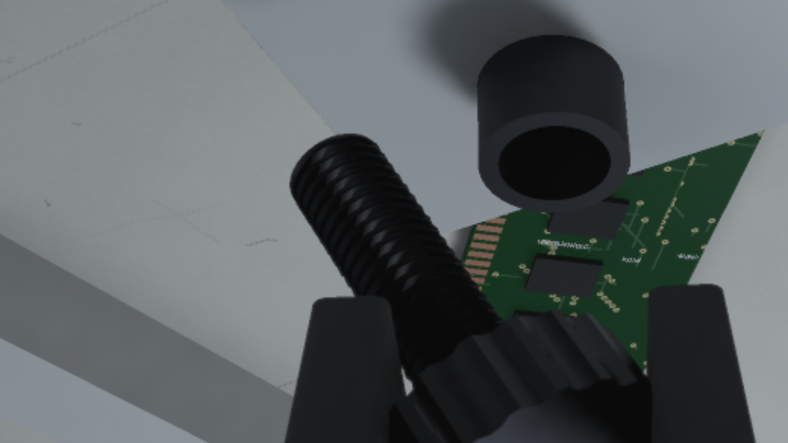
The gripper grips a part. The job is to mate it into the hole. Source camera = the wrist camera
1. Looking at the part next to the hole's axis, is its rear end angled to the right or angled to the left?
Right

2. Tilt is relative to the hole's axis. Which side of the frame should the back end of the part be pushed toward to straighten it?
Left

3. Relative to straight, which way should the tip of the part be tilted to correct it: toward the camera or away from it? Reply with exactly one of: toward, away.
toward

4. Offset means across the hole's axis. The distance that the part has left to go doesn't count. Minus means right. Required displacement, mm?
-18 mm

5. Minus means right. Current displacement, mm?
18 mm

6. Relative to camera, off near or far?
Near

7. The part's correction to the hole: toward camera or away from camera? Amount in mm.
Away from camera, 5 mm.

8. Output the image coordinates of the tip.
(334, 171)

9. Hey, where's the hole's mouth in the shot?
(554, 164)

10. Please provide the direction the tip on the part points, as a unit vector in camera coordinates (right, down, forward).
[-0.53, -0.62, 0.58]

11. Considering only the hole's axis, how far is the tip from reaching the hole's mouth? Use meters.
0.005 m

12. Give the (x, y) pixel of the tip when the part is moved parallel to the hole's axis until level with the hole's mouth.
(338, 120)

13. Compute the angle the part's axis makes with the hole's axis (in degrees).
27
